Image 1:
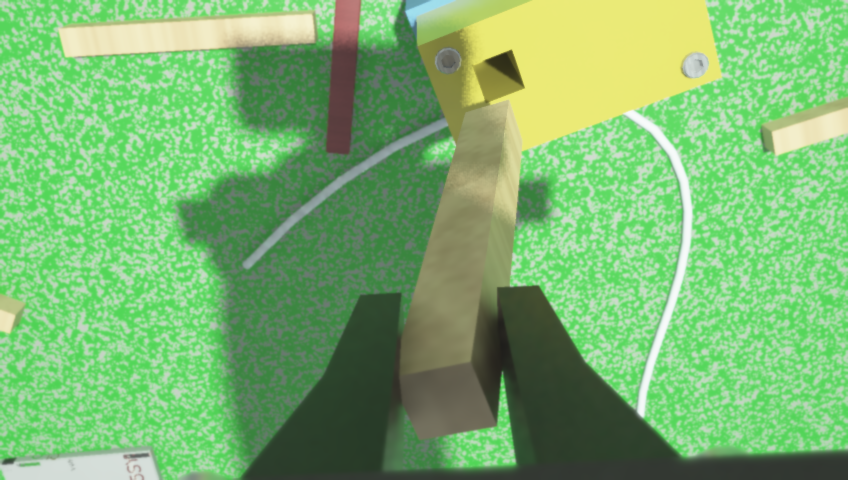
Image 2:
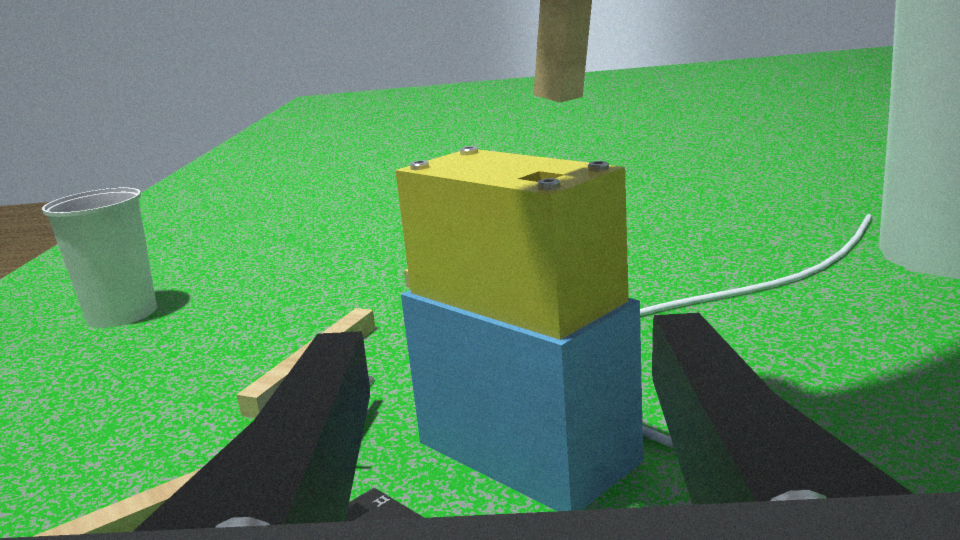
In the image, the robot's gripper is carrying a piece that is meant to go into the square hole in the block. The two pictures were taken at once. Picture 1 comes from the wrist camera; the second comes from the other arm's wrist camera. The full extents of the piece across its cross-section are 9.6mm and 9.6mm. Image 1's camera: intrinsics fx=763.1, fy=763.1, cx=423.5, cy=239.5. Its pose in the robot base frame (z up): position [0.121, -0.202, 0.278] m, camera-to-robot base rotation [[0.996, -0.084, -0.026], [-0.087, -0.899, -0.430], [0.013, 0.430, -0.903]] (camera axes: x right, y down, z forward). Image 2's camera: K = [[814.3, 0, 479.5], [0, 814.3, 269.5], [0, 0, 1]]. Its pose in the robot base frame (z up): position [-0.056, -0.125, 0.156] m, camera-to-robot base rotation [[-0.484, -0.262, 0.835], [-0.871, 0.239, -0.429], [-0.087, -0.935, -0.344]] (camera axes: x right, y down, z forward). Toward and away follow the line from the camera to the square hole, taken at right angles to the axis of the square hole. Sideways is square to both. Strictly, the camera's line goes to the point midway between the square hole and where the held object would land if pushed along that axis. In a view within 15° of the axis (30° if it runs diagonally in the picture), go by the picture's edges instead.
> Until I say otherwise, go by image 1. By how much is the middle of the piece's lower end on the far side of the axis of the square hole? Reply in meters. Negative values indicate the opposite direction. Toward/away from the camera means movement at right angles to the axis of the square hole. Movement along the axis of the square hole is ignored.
0.004

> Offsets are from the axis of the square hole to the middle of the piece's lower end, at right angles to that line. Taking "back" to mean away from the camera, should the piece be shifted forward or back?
forward

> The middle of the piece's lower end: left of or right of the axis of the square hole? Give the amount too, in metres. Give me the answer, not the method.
left, 0.005 m

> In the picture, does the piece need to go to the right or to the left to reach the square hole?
It needs to go to the right.

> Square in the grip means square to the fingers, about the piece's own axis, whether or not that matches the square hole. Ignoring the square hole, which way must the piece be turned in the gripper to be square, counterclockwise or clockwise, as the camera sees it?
It must be turned clockwise in the gripper.

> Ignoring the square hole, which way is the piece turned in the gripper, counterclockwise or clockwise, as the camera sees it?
It's turned counterclockwise in the gripper.
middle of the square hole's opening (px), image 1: [498, 76]
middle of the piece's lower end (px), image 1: [494, 126]
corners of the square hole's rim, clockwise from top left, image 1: [471, 64], [512, 48], [525, 88], [485, 103]
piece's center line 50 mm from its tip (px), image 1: [473, 242]
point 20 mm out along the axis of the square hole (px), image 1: [508, 99]
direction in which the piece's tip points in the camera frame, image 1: [0.14, -0.49, 0.86]
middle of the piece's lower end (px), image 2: [558, 96]
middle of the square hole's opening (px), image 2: [541, 176]
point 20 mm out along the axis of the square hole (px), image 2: [536, 106]
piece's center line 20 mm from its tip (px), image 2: [564, 21]
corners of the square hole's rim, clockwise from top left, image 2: [516, 178], [539, 171], [565, 174], [542, 182]
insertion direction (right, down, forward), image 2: [0.09, 0.93, 0.34]
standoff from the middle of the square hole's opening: 0.022 m
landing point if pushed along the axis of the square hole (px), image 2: [562, 175]
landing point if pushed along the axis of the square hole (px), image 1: [485, 98]
